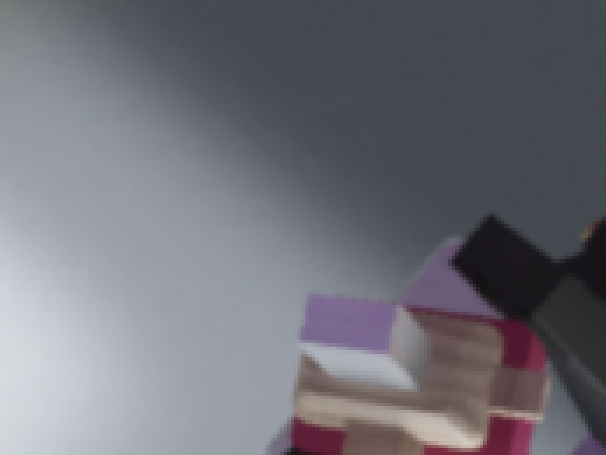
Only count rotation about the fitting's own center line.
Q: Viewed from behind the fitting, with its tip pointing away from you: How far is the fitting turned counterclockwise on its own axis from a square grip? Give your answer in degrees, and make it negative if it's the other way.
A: -30.5
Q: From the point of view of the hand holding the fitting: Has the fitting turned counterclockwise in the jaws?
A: no
